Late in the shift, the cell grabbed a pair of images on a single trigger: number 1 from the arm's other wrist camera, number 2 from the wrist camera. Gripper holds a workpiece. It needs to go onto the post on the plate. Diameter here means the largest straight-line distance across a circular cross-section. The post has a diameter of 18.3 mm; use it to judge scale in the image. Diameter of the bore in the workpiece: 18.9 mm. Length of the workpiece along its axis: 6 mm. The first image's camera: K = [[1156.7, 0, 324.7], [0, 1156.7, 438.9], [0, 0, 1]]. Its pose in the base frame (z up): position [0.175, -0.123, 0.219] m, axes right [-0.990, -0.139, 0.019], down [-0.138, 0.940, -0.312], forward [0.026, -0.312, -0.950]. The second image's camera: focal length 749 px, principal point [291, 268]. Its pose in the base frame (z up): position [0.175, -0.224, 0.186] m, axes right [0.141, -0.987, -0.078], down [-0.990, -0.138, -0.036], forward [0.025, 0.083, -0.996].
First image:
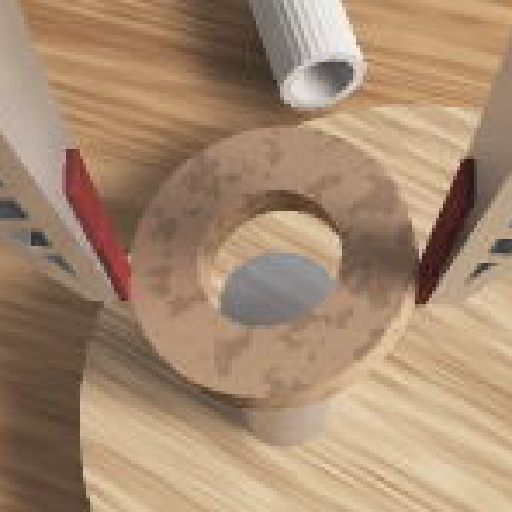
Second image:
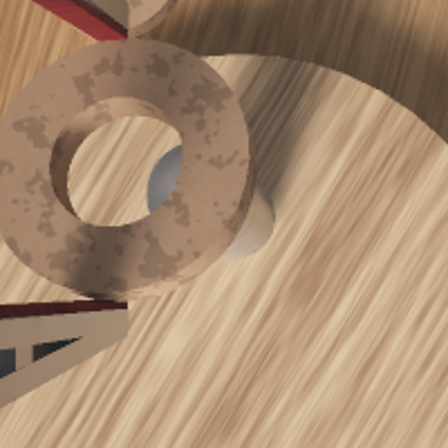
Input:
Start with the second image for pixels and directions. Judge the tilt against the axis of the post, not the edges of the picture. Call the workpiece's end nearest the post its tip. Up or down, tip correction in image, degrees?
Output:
Up 12°

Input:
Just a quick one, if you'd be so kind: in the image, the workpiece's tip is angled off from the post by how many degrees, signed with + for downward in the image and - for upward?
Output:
+12°

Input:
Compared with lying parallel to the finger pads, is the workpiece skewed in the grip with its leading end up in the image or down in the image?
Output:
down

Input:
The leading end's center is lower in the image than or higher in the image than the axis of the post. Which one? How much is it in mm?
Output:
0.3 mm lower

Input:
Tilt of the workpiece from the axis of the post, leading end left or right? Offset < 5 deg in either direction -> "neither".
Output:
neither
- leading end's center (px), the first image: [279, 276]
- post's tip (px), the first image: [280, 305]
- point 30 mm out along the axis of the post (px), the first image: [275, 205]
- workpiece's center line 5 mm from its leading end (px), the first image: [270, 260]
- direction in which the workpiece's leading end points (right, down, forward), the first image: [0.18, 0.26, 0.95]
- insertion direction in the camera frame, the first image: [-0.02, 0.31, 0.95]
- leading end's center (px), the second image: [130, 176]
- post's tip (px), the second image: [198, 193]
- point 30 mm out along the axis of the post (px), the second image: [152, 162]
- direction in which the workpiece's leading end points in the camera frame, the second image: [0.13, 0.24, 0.96]
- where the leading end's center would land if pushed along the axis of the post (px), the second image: [166, 195]
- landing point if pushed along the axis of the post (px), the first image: [282, 339]
